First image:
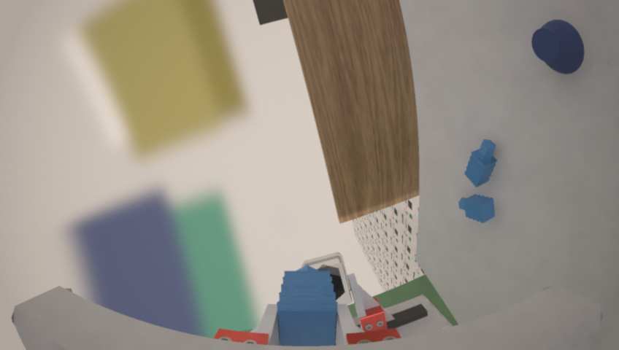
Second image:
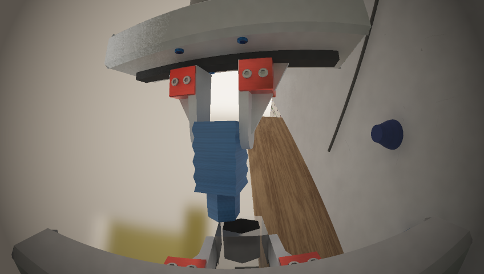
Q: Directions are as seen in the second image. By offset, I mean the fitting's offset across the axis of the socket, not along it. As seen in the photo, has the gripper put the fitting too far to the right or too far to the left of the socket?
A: It has put it too far to the left.

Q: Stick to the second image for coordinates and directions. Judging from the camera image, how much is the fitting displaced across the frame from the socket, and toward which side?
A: 9.7 mm toward the left

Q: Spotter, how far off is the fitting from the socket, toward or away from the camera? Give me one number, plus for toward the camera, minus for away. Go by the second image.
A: -10.9 mm

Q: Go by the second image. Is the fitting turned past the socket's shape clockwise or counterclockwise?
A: clockwise

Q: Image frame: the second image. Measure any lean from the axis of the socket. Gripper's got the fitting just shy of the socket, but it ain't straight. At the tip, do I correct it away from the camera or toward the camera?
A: Toward
